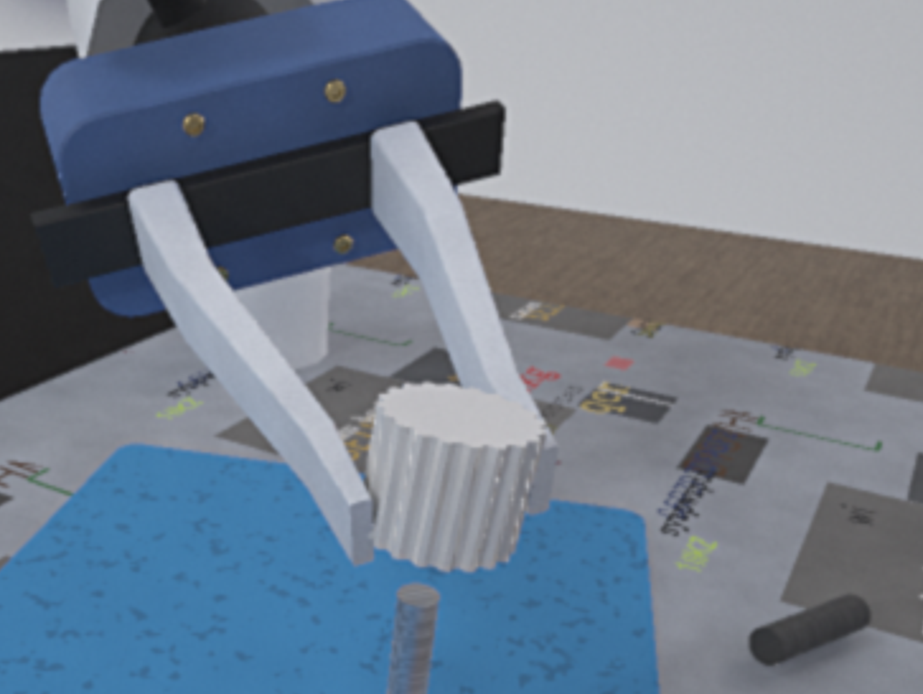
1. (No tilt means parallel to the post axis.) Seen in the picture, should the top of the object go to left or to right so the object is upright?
left

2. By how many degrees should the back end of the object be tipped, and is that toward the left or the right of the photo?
5.0°, toward the left.

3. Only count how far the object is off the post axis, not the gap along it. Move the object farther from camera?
No

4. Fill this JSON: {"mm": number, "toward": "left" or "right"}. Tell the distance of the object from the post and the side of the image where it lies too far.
{"mm": 1.7, "toward": "right"}

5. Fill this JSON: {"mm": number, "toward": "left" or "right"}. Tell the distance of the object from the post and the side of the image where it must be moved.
{"mm": 1.7, "toward": "left"}

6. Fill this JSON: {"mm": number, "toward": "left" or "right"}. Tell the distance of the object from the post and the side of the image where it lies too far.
{"mm": 1.7, "toward": "right"}

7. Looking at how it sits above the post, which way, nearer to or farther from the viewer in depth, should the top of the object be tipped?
Toward the viewer

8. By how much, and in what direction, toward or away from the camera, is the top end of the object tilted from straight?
2.3° away from the camera

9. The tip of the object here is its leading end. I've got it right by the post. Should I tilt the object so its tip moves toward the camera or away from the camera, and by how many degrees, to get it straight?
Tip away from the camera, 2.3°
